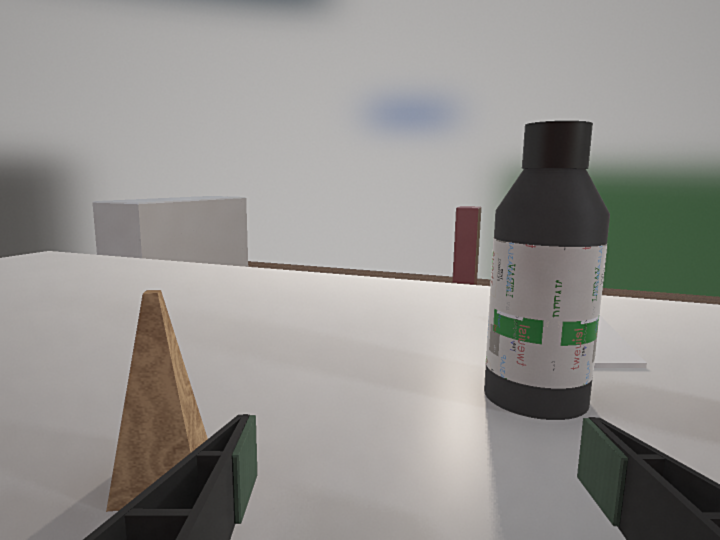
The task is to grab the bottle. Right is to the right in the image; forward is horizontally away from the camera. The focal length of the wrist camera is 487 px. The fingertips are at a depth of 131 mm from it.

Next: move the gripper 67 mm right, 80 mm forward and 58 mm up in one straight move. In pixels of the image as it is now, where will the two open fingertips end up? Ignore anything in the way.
(457, 210) and (669, 213)

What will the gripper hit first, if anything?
Nothing
